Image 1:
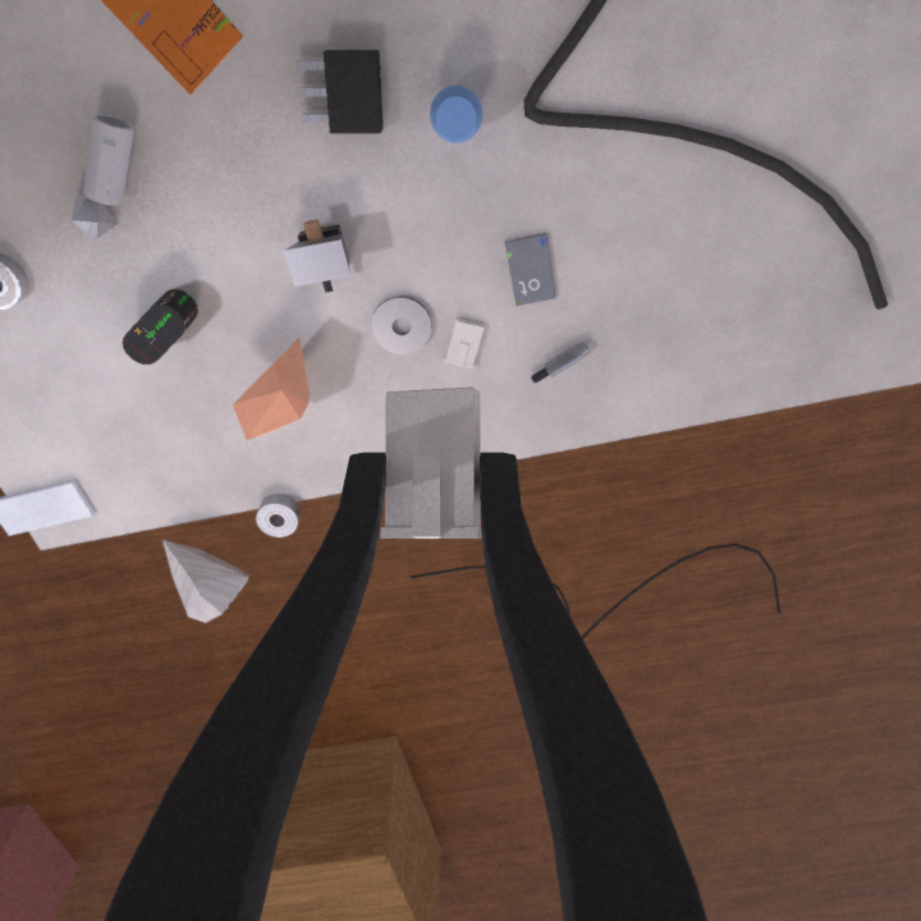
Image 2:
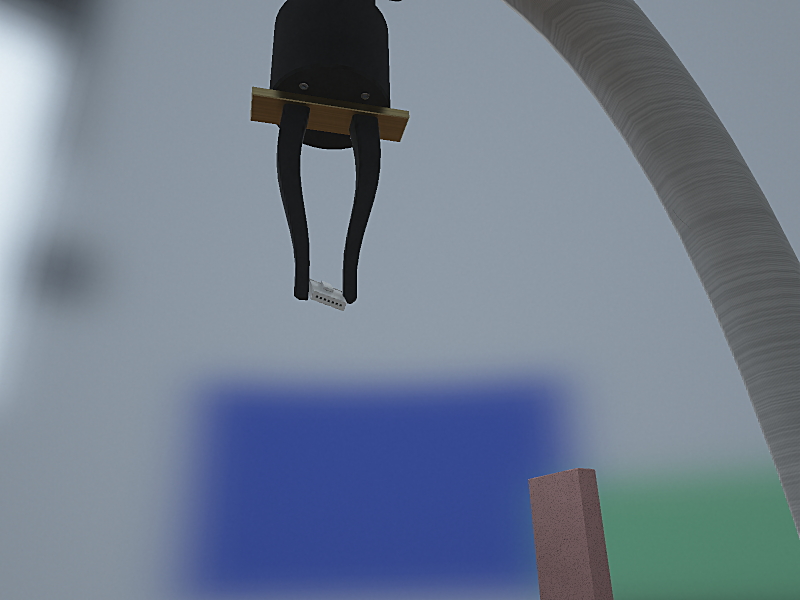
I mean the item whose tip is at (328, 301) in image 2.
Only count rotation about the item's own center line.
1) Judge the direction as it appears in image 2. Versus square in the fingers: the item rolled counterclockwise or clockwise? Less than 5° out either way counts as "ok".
clockwise
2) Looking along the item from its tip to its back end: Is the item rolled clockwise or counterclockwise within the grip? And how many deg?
16° clockwise
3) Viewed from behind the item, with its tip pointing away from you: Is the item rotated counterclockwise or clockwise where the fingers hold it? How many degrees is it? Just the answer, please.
16° counterclockwise
